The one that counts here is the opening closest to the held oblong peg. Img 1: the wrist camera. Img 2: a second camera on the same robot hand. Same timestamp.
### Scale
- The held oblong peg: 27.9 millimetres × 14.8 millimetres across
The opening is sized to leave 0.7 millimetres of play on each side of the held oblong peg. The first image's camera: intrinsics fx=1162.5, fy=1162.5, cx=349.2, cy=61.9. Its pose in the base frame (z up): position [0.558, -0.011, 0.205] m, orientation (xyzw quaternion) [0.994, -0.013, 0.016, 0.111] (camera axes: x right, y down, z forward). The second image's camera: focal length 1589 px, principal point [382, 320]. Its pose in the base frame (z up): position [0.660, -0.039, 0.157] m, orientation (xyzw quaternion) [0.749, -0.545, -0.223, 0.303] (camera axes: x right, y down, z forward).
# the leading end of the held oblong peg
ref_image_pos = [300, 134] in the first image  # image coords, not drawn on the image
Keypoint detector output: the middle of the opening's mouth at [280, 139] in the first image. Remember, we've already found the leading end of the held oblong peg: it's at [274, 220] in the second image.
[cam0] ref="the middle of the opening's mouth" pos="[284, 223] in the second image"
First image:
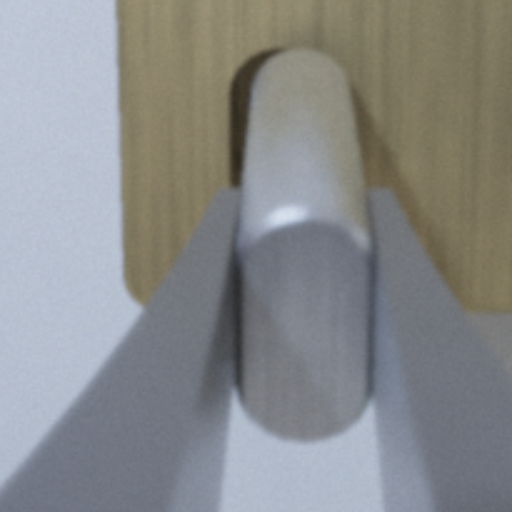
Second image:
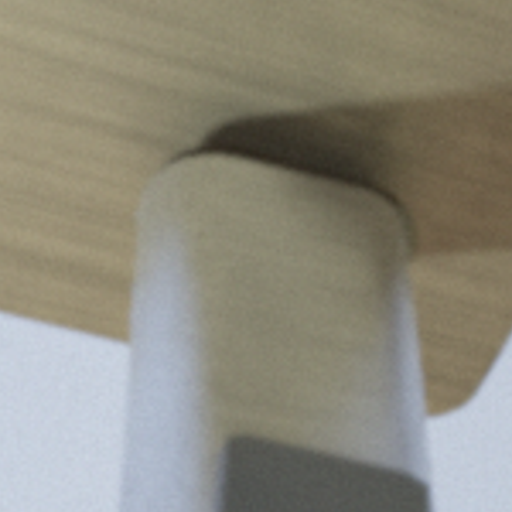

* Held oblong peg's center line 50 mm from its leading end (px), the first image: [304, 287]
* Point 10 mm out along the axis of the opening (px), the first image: [278, 158]
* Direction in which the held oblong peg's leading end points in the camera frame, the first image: [-0.05, -0.28, 0.96]
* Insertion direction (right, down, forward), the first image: [-0.03, -0.22, 0.97]
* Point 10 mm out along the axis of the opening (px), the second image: [279, 287]
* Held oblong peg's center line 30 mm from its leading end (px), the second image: [279, 440]
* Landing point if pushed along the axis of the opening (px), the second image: [276, 196]
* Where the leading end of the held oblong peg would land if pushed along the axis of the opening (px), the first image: [301, 127]
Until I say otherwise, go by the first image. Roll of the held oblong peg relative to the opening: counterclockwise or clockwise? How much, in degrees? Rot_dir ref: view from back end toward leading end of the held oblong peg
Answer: 0°
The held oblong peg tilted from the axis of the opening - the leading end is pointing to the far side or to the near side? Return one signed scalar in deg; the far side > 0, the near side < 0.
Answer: -4
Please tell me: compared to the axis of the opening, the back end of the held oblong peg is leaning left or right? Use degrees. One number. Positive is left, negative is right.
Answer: -1
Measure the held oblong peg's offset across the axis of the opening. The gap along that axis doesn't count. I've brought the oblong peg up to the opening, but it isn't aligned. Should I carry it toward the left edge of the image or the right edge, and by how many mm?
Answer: The left edge, 3.1 mm
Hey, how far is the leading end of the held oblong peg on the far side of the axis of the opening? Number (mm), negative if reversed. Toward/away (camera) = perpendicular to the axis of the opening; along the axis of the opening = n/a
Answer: -2.1
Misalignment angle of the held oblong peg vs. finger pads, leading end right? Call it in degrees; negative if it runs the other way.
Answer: -1
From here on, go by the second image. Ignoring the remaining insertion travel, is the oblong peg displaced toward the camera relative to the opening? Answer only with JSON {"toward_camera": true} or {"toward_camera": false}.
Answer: {"toward_camera": true}
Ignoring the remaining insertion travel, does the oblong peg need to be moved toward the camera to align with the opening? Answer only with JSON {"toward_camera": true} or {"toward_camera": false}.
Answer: {"toward_camera": false}
